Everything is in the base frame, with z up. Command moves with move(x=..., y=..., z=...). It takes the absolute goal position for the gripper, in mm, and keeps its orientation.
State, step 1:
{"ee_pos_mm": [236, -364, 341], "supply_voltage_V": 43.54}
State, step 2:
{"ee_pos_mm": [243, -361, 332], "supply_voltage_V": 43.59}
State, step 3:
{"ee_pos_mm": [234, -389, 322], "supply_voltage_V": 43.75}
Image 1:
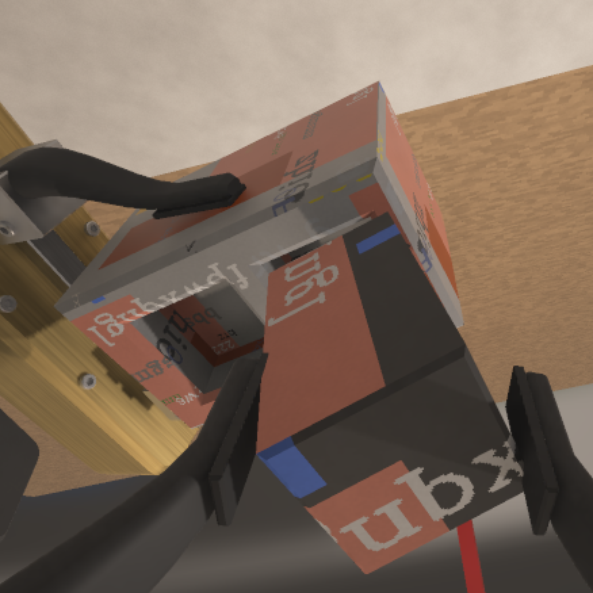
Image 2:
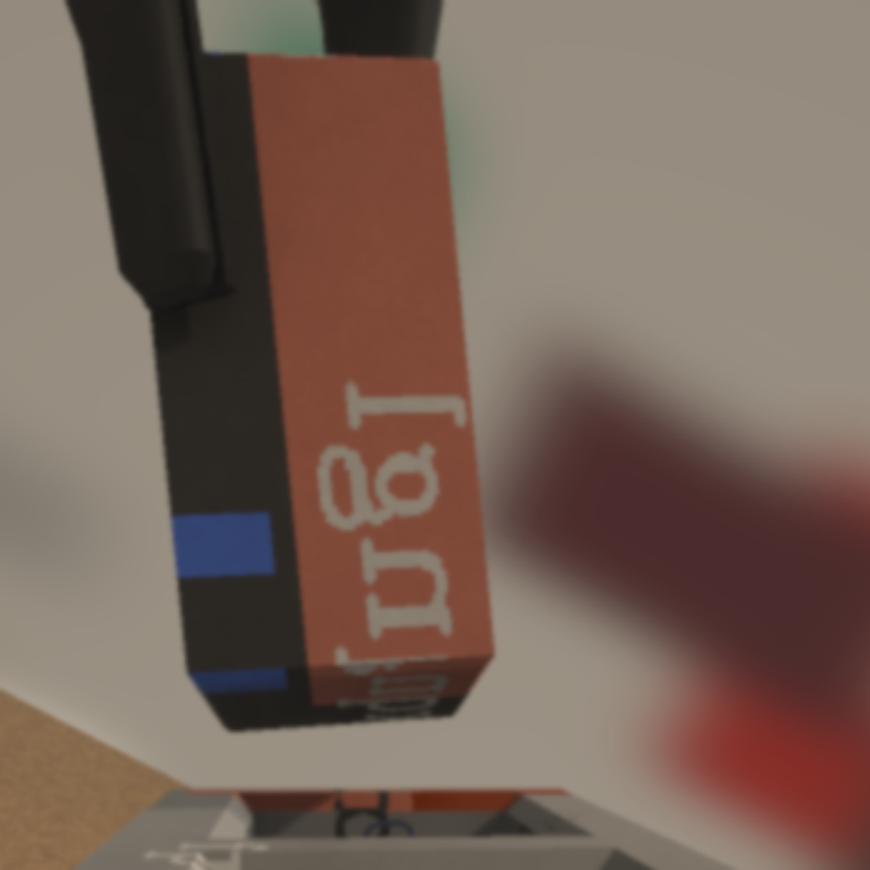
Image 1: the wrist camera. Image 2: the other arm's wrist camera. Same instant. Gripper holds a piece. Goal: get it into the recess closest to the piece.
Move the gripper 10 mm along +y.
move(x=234, y=-379, z=322)
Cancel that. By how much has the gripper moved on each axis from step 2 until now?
[-9, -28, -10]
